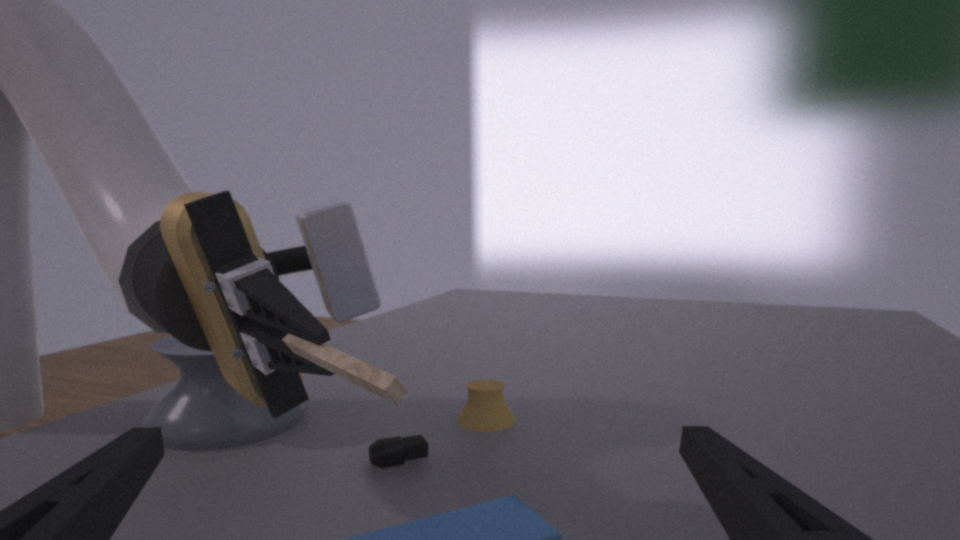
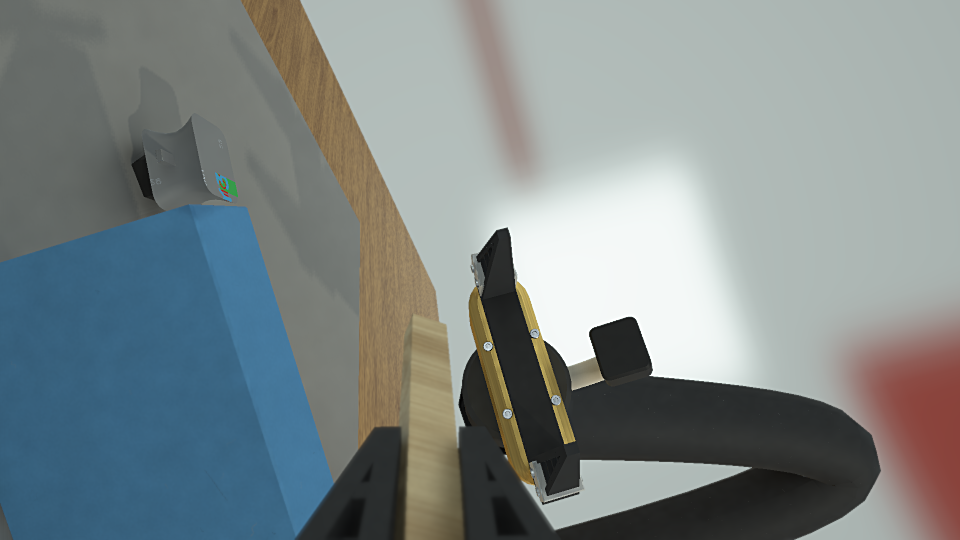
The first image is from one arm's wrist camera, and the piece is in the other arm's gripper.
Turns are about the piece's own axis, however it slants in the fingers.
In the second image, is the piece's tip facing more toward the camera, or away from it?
Away

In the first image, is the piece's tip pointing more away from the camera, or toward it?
Toward

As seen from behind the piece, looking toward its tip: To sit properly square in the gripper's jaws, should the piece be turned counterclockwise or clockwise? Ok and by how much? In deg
Counterclockwise, 20°
